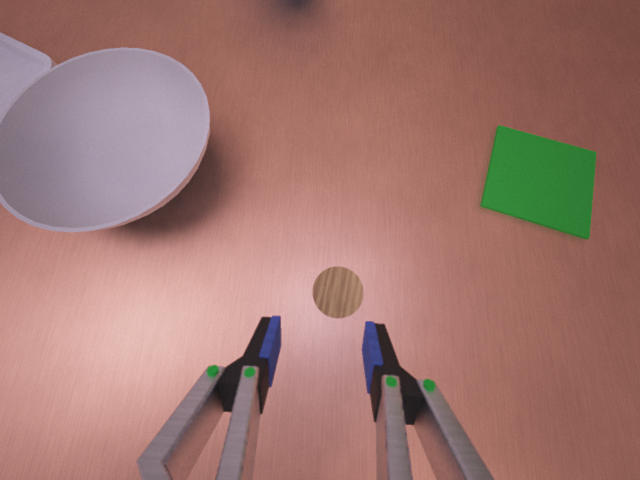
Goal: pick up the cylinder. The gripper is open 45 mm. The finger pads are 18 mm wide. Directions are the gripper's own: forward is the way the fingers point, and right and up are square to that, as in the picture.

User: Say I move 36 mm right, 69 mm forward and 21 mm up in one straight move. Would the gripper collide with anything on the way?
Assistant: Yes.
